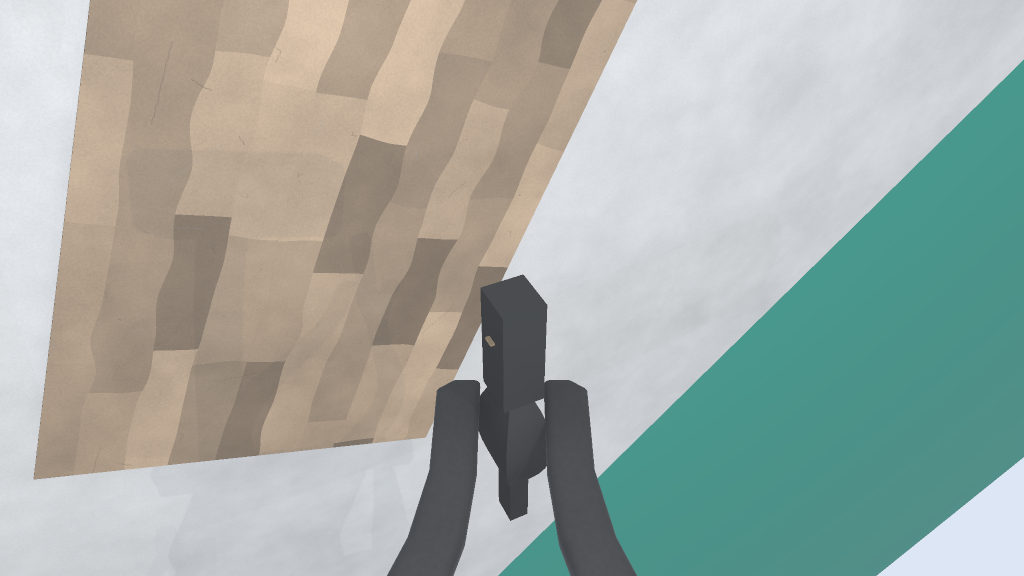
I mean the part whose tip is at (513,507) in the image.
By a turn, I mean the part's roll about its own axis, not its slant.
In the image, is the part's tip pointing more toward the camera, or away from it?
Away
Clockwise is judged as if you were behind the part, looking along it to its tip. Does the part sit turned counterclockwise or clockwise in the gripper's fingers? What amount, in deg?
Counterclockwise, 26°
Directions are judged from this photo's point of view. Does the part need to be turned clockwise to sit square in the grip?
Yes
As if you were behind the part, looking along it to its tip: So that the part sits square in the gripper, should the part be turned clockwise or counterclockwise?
Clockwise
